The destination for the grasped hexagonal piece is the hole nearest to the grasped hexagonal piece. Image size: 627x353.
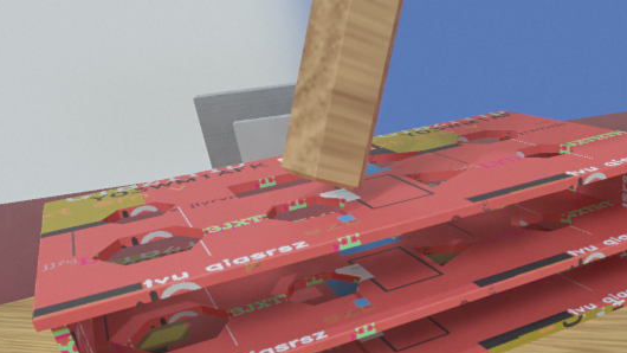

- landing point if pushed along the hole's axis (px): [327, 206]
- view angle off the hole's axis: 75 deg
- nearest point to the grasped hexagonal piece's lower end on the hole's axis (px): [300, 181]
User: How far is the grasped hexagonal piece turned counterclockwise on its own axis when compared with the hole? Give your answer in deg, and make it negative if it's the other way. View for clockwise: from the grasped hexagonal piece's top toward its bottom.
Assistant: +1
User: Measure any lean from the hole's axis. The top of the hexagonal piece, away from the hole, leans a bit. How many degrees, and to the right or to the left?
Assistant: 23° to the right
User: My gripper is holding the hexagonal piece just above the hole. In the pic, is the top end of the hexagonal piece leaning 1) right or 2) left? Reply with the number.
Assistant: 1
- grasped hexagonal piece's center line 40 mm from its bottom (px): [354, 27]
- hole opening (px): [306, 207]
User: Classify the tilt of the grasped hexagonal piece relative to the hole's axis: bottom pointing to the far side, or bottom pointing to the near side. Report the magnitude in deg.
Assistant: near side, 8 deg
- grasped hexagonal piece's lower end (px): [322, 180]
